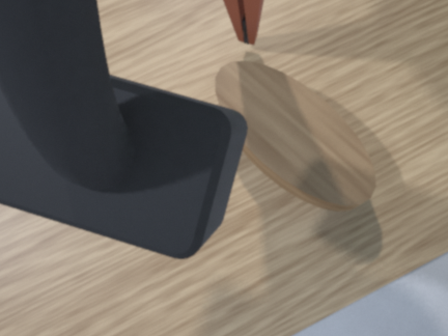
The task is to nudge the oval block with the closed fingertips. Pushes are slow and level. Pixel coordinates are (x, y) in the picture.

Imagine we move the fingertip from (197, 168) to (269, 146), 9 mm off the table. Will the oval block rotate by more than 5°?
No
